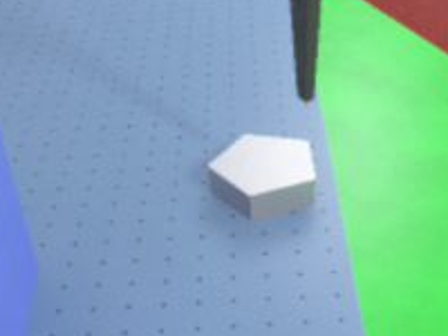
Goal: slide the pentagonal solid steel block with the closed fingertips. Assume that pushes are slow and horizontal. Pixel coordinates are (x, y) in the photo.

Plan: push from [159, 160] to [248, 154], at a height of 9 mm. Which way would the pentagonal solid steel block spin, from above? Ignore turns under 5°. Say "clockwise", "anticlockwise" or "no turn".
clockwise
